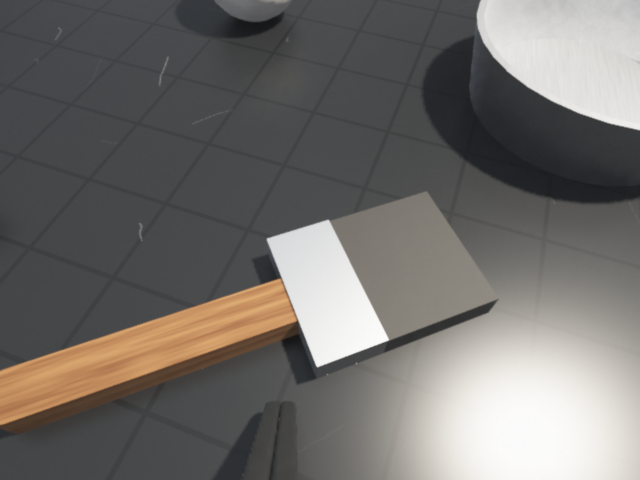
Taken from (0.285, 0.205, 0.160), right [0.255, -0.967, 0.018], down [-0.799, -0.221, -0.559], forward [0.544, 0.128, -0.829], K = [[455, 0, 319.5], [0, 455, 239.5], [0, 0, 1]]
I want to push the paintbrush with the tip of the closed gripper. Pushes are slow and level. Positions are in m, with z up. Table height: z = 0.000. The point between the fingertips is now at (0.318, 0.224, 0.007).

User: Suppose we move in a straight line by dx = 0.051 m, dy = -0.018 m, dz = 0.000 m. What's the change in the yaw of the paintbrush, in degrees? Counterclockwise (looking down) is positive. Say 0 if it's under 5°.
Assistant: 19

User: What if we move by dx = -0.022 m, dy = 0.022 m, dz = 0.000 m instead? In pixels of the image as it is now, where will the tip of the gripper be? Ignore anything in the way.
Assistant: (189, 461)

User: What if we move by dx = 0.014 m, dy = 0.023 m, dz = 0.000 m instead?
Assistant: (229, 348)
